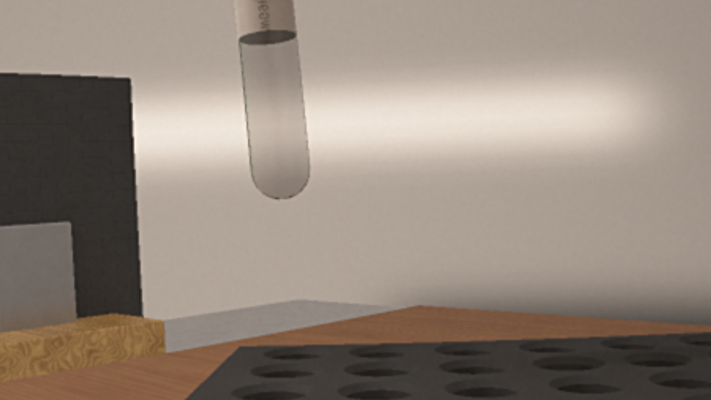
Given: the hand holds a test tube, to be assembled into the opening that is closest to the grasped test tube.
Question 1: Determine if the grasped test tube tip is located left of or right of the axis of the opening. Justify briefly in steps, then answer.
Tip at (283, 199), opening at (286, 370)
Gap along the axis ≈ 50.0 mm
Pushed straight in, it lands at (290, 371)
Its miss has a component of 3.9 px right
Scale that way ≈ 3.41 px/mm
Offset = 3.9 / 3.41 = 1.1 mm
Final answer: right

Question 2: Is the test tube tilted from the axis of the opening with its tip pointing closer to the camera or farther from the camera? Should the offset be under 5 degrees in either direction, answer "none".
none

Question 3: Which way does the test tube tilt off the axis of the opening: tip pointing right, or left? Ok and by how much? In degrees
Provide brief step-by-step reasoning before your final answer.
Tip at (283, 199)
50 mm back along its center line: (266, 29)
If it were straight, that would be at (273, 26)
The difference has a component of 7.1 px left
At about 3.45 px/mm, that's 7.1 / 3.45 = 2.1 mm
Its top leans asin(2.1 / 50) = 2° that way, so its tip points right
Final answer: right, 2 degrees
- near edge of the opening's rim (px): (286, 376)
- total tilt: 4 degrees
